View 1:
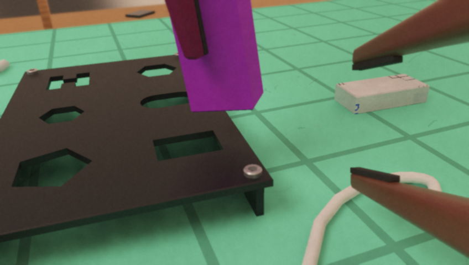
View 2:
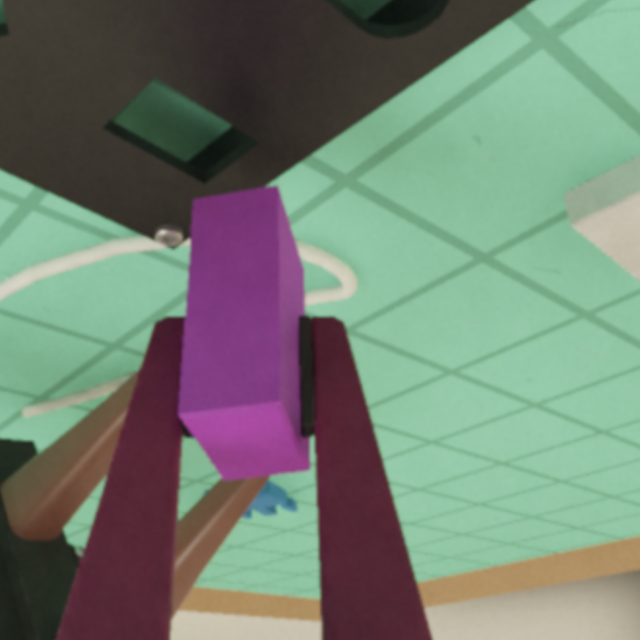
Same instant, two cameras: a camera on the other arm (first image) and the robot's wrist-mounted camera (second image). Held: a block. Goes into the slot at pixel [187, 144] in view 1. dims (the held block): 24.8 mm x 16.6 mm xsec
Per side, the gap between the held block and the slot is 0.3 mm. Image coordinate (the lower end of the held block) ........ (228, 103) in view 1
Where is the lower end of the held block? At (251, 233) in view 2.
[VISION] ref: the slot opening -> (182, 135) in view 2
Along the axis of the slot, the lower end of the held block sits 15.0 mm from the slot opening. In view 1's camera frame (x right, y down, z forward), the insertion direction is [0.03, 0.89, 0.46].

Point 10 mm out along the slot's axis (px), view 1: (184, 122)
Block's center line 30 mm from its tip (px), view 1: (214, 26)
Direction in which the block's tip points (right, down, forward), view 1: [0.16, 0.89, 0.42]
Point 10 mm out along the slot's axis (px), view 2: (181, 176)
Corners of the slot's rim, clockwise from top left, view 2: (102, 127), (155, 77), (259, 143), (204, 184)
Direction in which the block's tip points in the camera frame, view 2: [-0.02, -0.84, 0.54]
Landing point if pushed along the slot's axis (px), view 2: (250, 174)
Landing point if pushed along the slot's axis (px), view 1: (229, 137)
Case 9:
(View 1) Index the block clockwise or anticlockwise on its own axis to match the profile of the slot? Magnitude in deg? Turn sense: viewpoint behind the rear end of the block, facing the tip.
Anticlockwise, 33°
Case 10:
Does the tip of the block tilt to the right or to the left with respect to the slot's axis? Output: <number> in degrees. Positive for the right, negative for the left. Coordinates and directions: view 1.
7
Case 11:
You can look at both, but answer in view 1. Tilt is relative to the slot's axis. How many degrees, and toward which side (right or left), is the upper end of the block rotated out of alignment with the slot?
7° to the left
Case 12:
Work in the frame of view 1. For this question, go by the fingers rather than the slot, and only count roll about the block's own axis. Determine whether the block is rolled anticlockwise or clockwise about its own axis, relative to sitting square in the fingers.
Anticlockwise
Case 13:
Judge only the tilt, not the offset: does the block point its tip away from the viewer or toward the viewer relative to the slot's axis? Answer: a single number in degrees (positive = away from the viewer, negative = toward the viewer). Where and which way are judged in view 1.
-3
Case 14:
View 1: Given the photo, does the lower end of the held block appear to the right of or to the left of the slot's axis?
Right
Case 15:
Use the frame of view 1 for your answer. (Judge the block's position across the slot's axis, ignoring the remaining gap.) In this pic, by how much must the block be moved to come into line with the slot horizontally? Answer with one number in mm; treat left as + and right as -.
+17.3 mm
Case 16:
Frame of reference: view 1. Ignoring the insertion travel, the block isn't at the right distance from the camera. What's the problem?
It's too far from the camera.
